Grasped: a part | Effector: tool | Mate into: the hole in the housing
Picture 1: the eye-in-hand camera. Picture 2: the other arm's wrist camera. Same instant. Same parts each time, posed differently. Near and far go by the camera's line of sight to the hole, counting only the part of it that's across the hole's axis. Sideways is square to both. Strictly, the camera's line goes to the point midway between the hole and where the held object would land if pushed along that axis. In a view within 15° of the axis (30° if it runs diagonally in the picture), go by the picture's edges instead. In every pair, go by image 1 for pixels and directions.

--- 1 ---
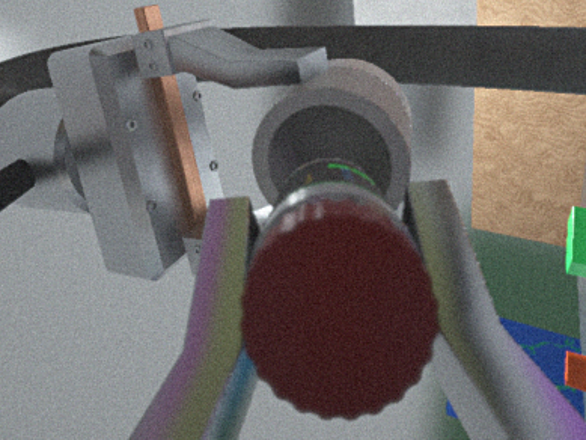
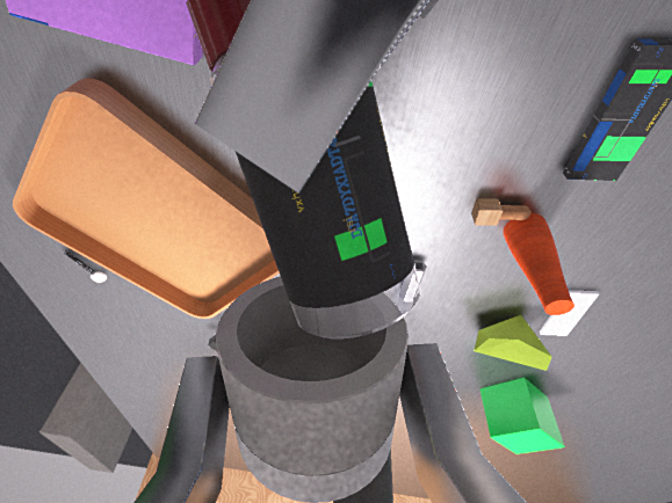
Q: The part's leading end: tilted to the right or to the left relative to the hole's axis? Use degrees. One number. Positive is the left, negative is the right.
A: 4
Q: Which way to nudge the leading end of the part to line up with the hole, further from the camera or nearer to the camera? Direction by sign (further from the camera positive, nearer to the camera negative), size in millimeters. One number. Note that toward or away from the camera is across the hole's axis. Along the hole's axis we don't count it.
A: -11.4
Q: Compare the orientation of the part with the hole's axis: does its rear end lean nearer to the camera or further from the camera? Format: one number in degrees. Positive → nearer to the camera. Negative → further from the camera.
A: 20
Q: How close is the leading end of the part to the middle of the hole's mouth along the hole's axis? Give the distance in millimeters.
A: 5.2 mm

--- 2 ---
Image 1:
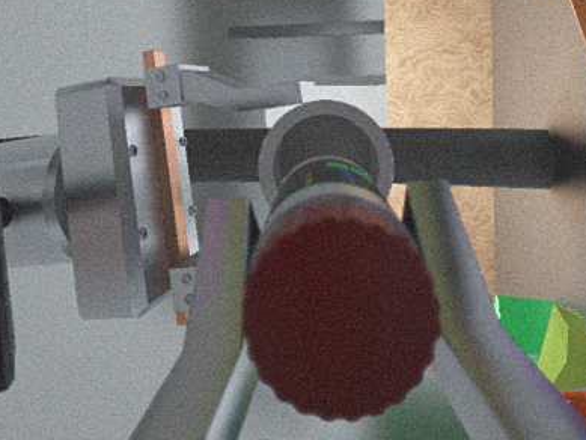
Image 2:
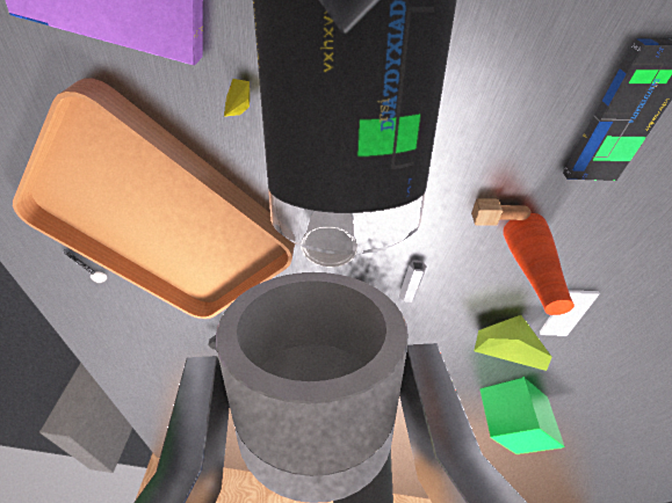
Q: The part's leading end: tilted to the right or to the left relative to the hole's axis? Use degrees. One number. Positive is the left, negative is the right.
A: 0
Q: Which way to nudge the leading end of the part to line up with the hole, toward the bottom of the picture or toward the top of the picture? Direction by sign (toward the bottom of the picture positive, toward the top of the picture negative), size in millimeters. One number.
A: -8.3
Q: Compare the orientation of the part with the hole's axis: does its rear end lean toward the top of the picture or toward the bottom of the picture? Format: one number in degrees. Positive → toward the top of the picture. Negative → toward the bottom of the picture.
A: 0
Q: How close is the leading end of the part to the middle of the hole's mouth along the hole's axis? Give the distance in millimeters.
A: 30.1 mm

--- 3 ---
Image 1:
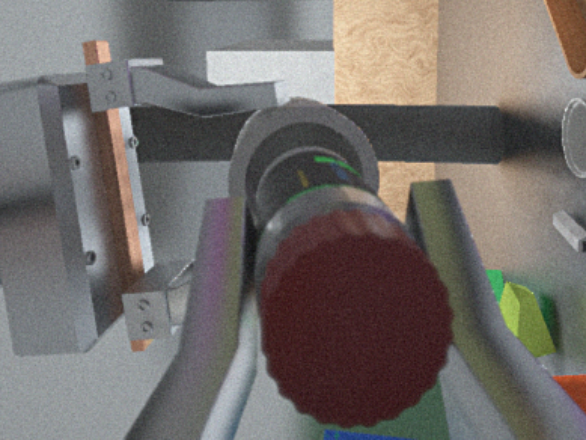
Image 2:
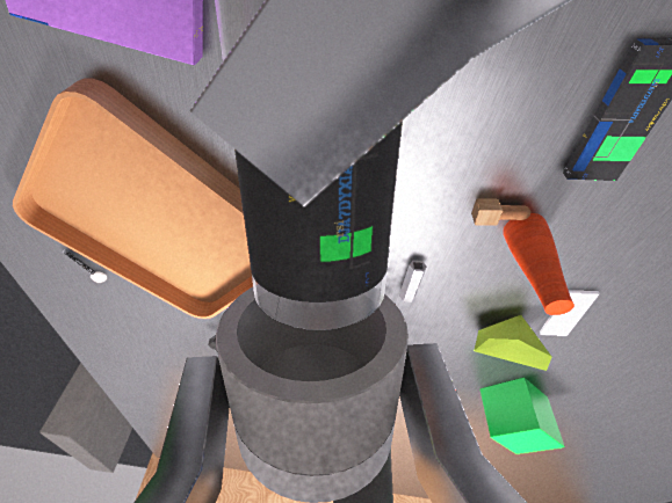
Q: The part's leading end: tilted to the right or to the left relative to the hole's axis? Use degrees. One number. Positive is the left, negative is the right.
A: 0
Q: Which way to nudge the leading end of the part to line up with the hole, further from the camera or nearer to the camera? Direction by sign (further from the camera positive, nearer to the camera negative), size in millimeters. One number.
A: -2.1
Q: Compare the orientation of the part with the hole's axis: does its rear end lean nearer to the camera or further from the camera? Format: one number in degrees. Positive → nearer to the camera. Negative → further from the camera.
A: 0
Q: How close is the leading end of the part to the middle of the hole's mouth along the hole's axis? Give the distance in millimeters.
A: 10.4 mm

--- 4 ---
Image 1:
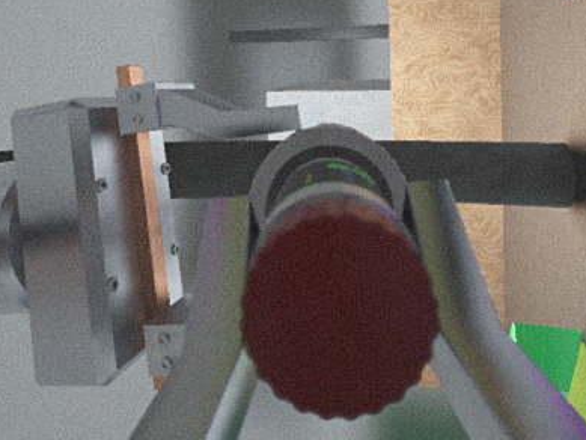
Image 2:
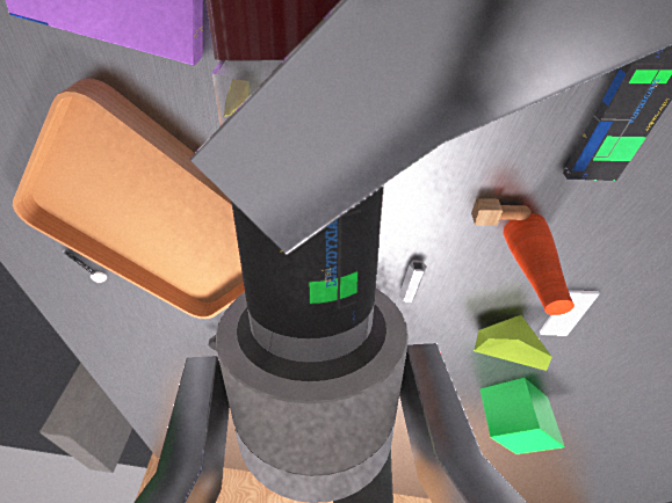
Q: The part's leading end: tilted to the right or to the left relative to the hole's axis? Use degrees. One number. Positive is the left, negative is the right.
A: 0
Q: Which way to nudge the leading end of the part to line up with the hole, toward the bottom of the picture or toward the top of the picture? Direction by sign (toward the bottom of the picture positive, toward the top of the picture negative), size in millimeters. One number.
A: 0.0
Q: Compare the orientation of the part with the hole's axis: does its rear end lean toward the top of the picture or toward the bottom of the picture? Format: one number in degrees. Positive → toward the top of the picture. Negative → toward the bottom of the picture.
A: 0
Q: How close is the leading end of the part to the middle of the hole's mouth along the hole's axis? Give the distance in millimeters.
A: 0.2 mm

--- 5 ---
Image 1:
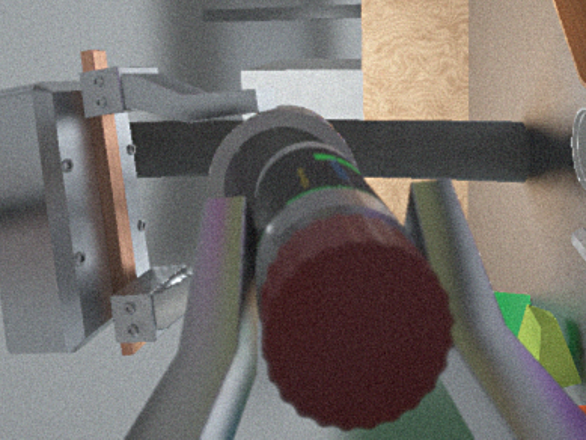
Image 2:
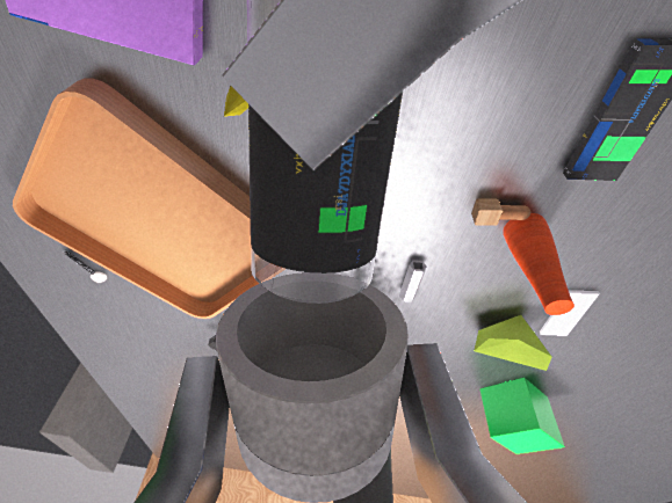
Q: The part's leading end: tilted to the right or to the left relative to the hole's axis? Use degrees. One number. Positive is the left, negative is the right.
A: 5
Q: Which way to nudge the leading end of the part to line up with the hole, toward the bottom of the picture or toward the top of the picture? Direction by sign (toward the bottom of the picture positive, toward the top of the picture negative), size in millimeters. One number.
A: 0.6
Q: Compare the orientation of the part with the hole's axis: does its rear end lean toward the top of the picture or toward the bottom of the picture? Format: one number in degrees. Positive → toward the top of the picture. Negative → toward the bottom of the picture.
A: -5
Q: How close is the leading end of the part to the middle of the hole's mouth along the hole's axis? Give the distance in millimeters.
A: 10.6 mm
